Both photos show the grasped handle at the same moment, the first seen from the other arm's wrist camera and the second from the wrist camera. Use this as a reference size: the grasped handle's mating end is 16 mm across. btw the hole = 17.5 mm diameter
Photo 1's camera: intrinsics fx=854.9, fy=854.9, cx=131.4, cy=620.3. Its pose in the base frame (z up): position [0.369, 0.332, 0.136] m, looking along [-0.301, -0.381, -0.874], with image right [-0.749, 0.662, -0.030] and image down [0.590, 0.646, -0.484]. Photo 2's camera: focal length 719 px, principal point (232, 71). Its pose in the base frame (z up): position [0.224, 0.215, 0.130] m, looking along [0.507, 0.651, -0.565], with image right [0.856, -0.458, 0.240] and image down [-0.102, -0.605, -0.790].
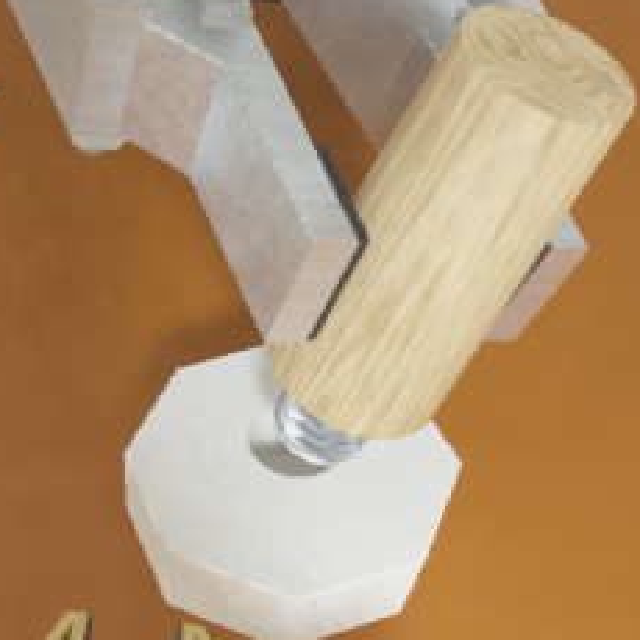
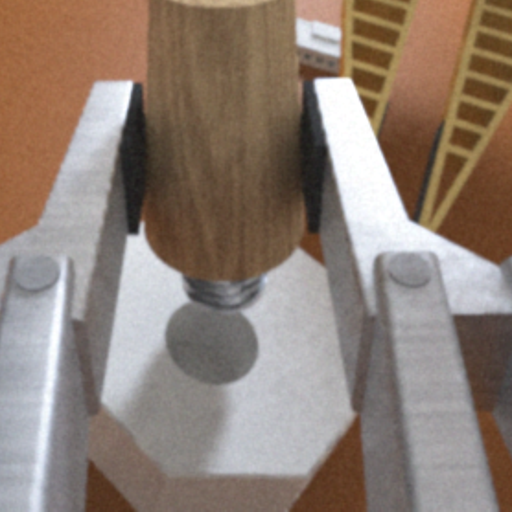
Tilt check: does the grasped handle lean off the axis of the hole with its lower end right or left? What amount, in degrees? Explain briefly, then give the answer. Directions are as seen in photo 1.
Lower end at (315, 429)
50 mm back along its center line: (492, 151)
If it were straight, that would be at (384, 133)
The difference has a component of 111.9 px right
At about 8.93 px/mm, that's 111.9 / 8.93 = 12.5 mm
Its top leans asin(12.5 / 50) = 14° that way, so its lower end points left
Answer: 14 deg left

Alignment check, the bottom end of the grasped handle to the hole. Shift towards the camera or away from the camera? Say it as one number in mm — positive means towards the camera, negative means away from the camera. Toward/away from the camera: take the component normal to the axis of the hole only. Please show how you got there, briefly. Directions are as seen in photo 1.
Photo 1: lower end at (315, 429), hole at (296, 438)
Photo 2: lower end at (224, 281), hole at (212, 339)
Let g be the gap along the axis, d the offset away from photo 1's camera, and s the offset to the right in photo 1
s ≈ 2.8 mm
In photo 1 it looks 2.0 mm out along the axis: 0.66 g + 0.75 d - 0.01 s = 2.0
In photo 2 it looks 10.0 mm out along the axis: 0.58 g - 0.8 d + 0.15 s = 10.0
Solving: g = 9.1 mm, d = -5.3 mm
Answer: -5.3

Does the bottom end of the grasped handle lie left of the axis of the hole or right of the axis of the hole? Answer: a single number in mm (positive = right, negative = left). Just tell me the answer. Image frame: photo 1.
2.8
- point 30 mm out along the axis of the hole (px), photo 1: (324, 302)
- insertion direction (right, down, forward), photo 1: [0.03, 0.48, 0.87]
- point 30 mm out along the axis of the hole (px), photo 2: (254, 230)
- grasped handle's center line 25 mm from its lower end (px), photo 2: (223, 173)
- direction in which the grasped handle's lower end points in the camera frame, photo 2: [0.00, 0.86, 0.51]
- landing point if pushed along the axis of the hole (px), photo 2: (213, 311)
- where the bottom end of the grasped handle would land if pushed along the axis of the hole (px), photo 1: (307, 464)
